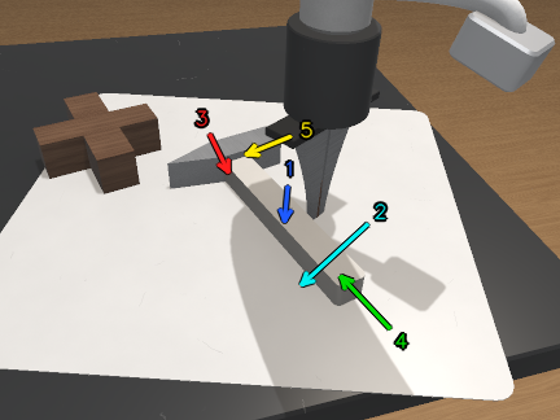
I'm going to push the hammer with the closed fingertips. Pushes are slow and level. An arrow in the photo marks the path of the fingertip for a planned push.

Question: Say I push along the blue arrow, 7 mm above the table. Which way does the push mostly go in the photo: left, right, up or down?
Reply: down

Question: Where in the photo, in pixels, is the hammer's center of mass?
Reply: [238, 162]

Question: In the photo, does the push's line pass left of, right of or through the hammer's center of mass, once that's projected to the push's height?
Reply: Right of it

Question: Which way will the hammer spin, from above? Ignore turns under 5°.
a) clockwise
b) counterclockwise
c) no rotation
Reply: a
